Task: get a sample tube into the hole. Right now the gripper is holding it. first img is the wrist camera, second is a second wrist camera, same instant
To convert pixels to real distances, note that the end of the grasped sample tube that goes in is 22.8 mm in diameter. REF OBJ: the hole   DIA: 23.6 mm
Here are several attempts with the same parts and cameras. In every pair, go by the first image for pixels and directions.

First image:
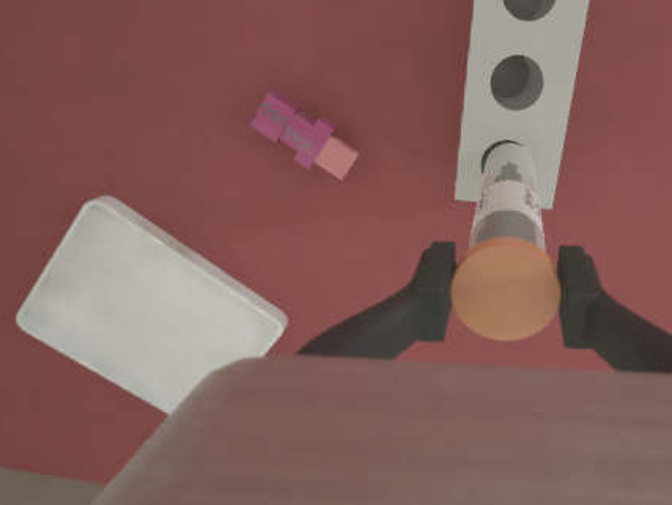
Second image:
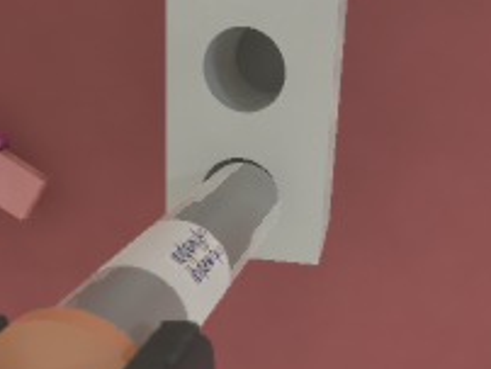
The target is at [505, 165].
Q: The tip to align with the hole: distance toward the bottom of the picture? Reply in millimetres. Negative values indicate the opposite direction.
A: -0.5

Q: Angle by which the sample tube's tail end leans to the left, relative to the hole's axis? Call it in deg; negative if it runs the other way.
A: +5

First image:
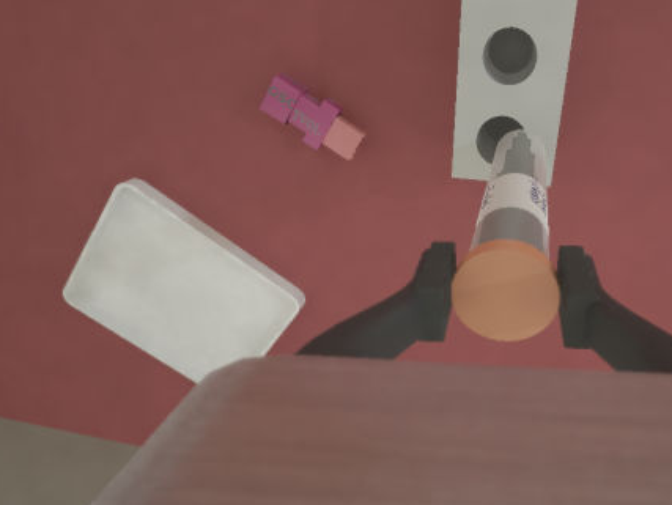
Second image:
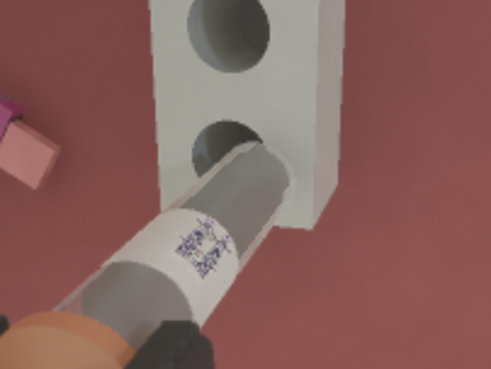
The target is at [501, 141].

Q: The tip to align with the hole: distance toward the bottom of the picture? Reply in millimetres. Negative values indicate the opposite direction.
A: -4.9

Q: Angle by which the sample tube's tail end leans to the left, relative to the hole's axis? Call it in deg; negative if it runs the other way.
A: +2

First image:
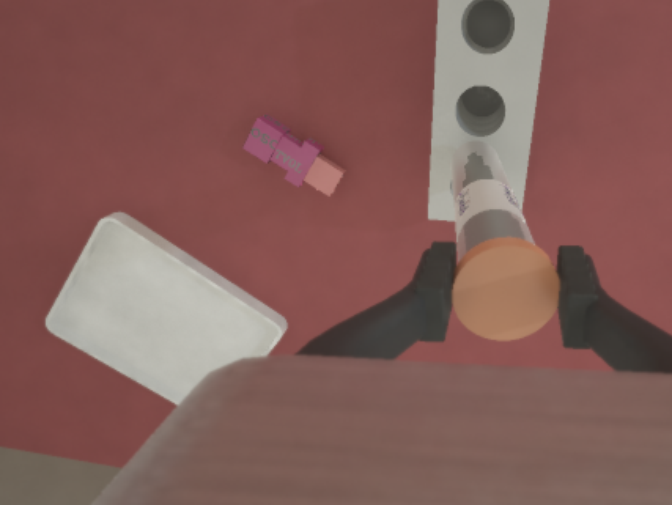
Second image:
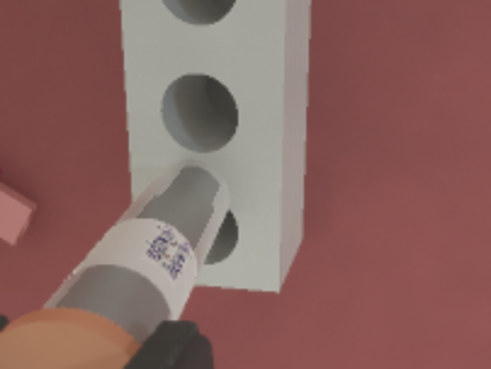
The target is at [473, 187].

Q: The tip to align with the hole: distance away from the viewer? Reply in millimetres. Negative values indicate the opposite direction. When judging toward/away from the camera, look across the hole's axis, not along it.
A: +14.3

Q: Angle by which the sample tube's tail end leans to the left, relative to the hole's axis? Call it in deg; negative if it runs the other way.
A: -5

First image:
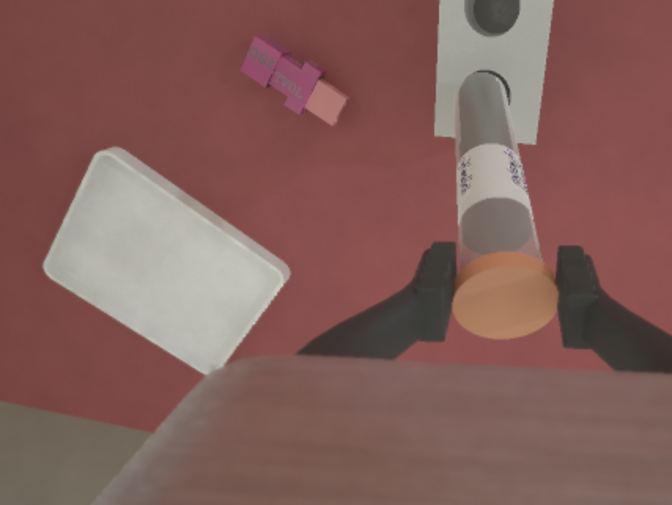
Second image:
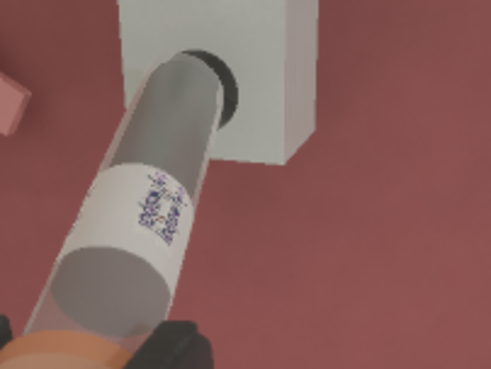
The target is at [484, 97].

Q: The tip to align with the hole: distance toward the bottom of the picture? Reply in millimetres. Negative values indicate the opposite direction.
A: +1.4

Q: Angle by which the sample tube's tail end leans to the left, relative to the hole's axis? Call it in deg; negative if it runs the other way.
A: -7
